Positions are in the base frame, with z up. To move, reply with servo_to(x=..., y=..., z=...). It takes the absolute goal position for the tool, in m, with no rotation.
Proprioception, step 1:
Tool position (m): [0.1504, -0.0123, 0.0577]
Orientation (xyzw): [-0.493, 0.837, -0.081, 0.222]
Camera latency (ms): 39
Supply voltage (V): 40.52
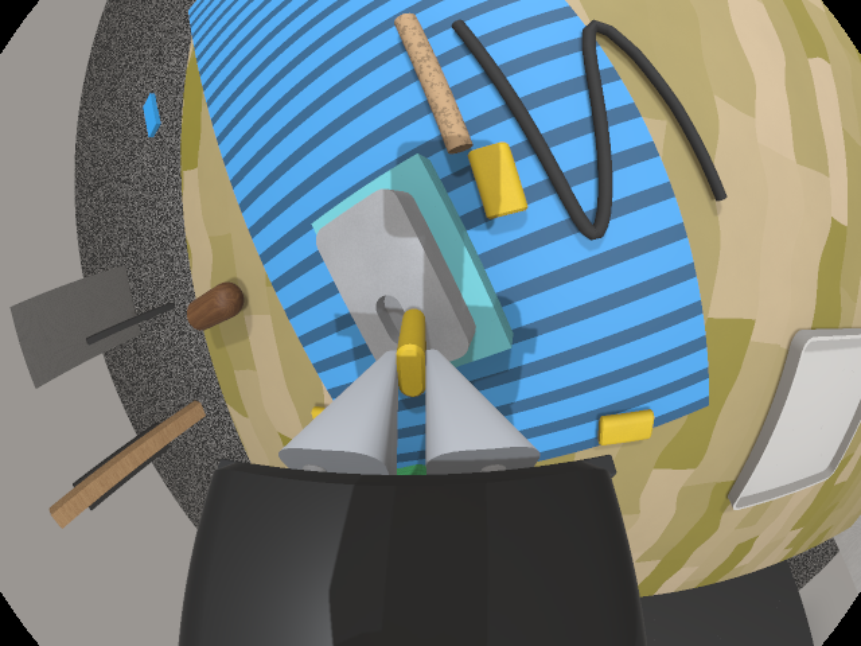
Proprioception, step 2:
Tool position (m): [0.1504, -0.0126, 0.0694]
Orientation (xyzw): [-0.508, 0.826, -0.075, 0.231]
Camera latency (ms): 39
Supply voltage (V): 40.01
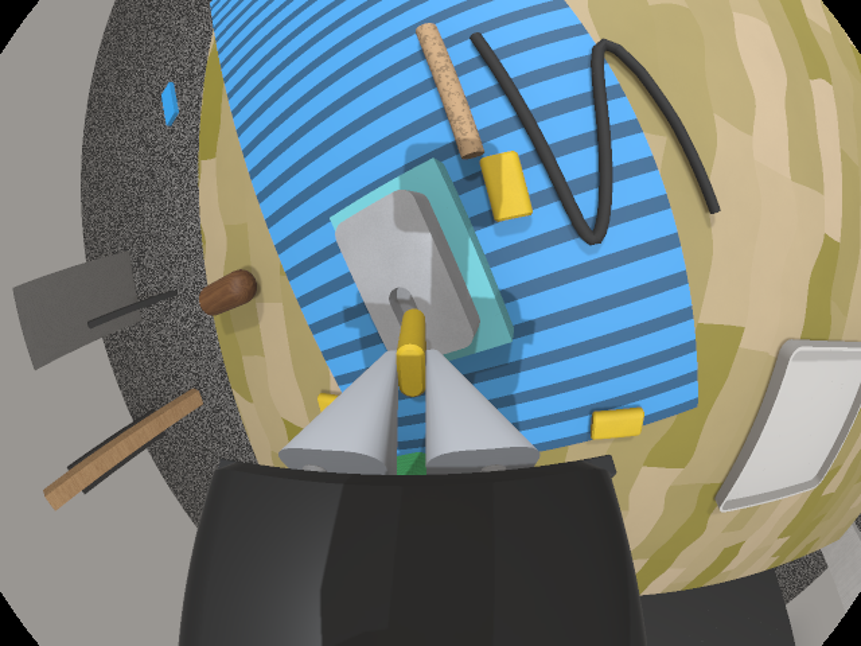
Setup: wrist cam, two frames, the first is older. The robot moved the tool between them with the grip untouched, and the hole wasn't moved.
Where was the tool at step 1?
[0.1504, -0.0123, 0.0577]

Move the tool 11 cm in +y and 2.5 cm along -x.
servo_to(x=0.1254, y=0.0974, z=0.0694)

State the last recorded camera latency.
39 ms
